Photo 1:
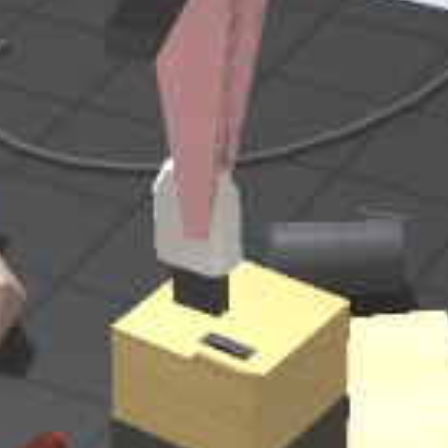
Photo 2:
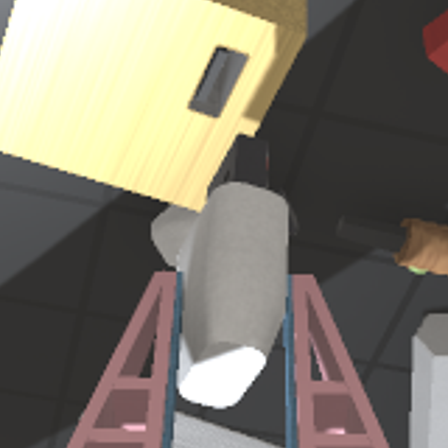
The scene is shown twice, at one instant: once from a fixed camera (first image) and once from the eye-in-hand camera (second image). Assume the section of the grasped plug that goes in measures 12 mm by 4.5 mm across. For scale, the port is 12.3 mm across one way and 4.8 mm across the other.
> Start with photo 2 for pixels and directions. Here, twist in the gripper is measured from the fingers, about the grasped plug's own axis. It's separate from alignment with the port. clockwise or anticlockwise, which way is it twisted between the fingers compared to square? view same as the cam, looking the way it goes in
clockwise
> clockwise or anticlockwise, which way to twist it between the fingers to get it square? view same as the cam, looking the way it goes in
anticlockwise
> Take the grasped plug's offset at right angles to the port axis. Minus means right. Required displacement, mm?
3.5 mm
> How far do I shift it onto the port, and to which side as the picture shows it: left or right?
3.5 mm to the left
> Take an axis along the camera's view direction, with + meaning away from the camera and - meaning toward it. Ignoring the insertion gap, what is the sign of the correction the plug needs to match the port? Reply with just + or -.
-
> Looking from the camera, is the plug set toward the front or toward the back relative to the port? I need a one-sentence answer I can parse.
It is set toward the back.
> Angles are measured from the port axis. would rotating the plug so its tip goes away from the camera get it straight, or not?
yes
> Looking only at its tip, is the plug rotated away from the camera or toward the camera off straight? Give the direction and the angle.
Toward the camera, 3°
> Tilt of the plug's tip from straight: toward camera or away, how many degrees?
Toward, 3°
